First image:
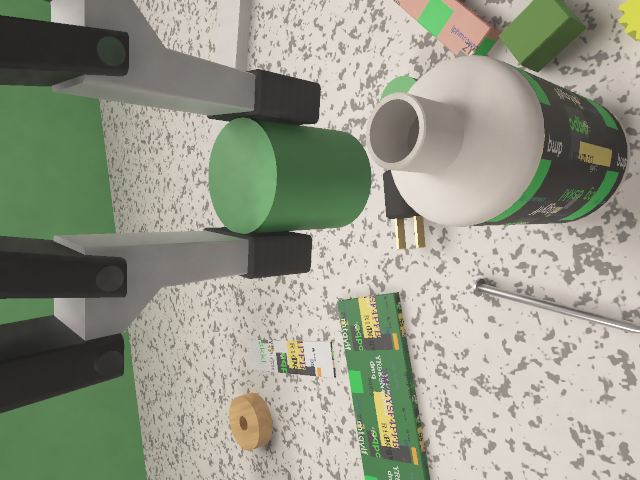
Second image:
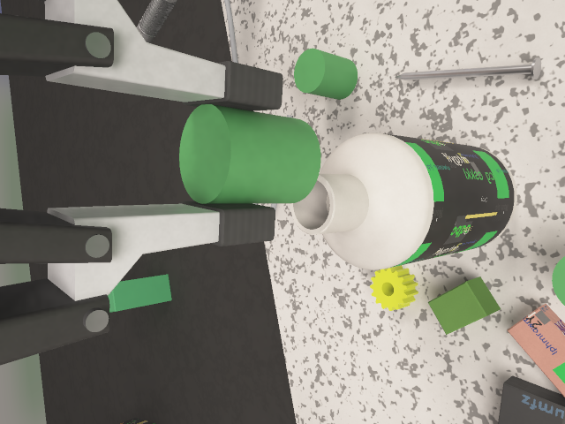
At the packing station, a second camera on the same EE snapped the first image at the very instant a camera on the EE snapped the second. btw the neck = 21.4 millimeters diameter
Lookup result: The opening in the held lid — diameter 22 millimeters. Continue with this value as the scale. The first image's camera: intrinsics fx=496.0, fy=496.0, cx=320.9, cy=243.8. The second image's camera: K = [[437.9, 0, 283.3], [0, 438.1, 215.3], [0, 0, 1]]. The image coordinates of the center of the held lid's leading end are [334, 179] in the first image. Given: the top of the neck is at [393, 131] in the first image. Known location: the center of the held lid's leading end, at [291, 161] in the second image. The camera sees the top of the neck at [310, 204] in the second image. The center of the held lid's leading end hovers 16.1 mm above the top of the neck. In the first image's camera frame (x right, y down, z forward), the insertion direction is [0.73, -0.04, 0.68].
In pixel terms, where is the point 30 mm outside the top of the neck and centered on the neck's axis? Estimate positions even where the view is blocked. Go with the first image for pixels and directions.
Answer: [313, 117]
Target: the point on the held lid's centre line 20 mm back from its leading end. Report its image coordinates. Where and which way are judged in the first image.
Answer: [277, 177]
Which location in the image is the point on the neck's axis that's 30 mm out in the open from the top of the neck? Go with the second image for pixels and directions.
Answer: [242, 207]
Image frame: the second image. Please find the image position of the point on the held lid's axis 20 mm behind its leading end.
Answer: [238, 157]
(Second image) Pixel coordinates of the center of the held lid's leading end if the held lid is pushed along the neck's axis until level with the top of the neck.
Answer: [325, 163]
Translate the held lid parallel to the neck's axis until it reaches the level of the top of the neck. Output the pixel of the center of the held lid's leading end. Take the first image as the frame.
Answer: [374, 182]
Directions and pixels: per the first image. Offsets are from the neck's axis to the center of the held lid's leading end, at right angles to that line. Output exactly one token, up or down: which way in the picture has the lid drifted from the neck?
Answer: down
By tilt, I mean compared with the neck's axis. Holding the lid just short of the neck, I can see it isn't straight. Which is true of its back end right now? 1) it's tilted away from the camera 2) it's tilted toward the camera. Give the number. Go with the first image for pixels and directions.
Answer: 2
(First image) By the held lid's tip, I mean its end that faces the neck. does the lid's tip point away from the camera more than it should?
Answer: yes
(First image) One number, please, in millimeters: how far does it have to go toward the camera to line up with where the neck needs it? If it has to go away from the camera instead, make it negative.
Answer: +4.5 mm
